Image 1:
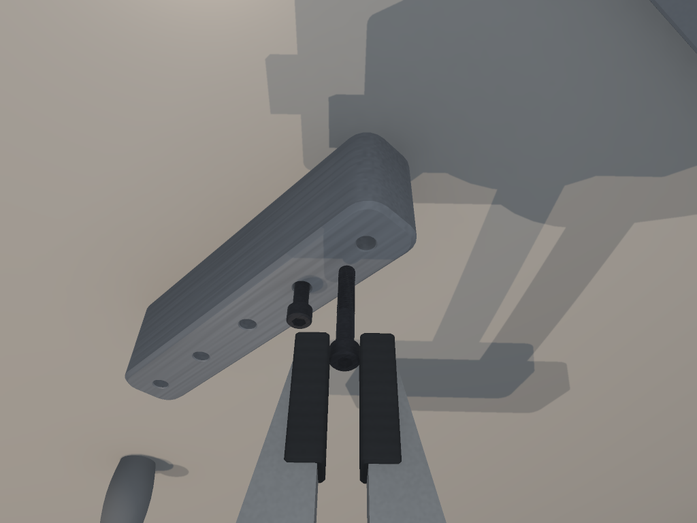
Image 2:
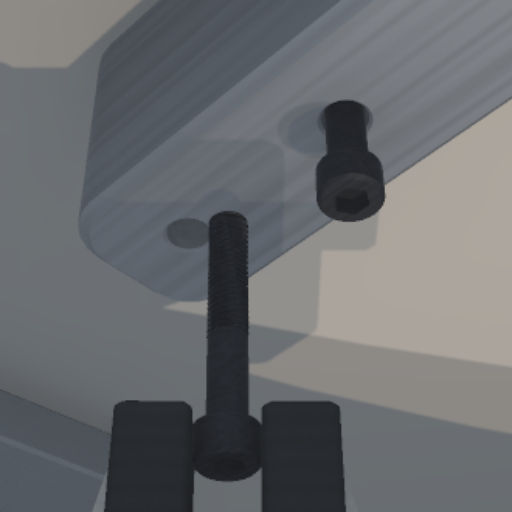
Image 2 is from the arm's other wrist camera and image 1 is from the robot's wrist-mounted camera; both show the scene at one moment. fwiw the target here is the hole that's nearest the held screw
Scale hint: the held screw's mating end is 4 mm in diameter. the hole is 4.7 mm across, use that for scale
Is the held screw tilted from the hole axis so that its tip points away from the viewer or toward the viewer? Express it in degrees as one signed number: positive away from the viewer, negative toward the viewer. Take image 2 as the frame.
-6
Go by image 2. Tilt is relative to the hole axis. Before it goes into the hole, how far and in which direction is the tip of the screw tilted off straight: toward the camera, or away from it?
6° toward the camera
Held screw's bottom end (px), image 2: (228, 222)
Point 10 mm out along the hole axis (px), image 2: (184, 308)
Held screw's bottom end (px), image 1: (346, 271)
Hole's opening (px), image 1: (366, 244)
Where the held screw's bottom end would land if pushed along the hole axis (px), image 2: (228, 197)
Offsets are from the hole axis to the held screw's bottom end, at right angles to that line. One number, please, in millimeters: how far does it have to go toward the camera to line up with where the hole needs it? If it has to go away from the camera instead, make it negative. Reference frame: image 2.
-5.8 mm
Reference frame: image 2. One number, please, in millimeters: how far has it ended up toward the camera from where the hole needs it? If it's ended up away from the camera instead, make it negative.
+5.8 mm
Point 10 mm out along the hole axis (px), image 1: (366, 276)
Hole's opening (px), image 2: (188, 235)
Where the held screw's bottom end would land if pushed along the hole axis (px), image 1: (347, 260)
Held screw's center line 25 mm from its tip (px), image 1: (344, 354)
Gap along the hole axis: 3.5 mm
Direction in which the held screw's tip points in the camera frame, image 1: [0.02, -0.66, 0.76]
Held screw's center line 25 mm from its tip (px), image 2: (227, 444)
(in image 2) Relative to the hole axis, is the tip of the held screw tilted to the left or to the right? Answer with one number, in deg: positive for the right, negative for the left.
-1
